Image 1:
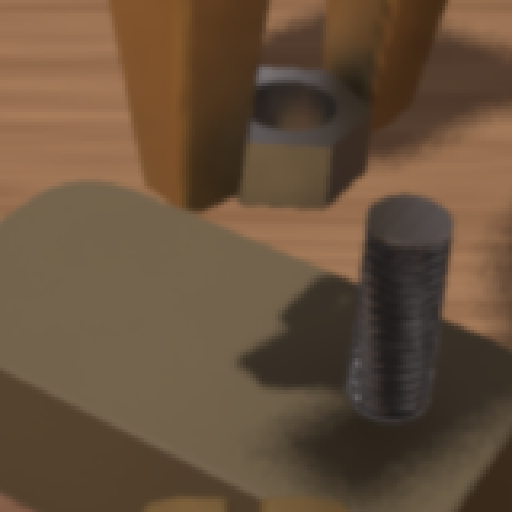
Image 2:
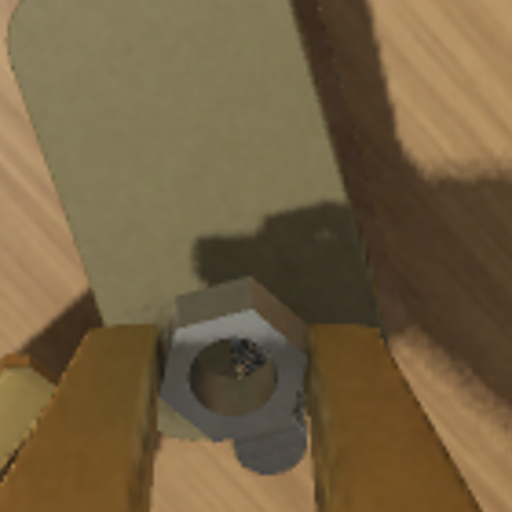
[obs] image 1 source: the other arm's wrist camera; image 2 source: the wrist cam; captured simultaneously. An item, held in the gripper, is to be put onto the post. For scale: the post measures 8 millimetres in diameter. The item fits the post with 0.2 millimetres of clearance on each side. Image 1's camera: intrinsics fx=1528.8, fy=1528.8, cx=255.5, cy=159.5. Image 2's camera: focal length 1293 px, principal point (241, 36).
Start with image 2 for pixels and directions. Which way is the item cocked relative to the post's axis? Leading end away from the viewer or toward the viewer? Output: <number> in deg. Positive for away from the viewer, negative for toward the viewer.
0
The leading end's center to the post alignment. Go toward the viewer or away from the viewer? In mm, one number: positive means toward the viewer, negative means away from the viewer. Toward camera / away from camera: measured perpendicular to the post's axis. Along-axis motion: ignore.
-12.3
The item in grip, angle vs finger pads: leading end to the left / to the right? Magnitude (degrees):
0 deg
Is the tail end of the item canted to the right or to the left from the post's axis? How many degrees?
0 deg
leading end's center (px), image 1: (285, 169)
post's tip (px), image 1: (410, 217)
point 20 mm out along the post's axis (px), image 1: (436, 15)
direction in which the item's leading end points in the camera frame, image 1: [-0.05, 0.83, 0.55]
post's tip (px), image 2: (269, 444)
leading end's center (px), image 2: (232, 339)
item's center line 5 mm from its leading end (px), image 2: (233, 367)
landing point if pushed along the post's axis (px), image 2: (232, 339)
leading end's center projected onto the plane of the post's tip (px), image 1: (284, 170)
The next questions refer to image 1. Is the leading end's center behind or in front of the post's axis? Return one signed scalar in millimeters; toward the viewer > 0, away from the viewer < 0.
-5.5
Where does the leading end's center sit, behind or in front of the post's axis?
behind
